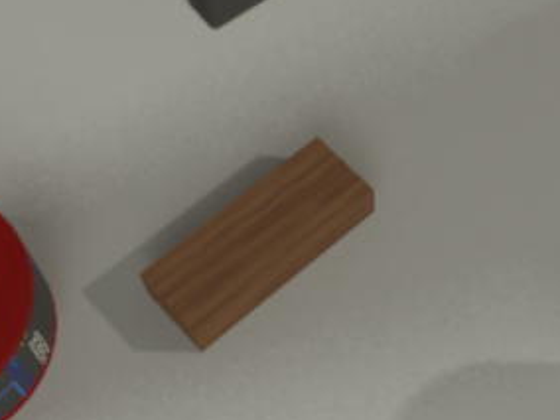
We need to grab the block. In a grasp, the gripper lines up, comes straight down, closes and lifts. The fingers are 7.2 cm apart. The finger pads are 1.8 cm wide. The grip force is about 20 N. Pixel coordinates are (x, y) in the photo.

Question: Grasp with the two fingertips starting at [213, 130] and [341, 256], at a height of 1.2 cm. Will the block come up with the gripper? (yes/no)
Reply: yes
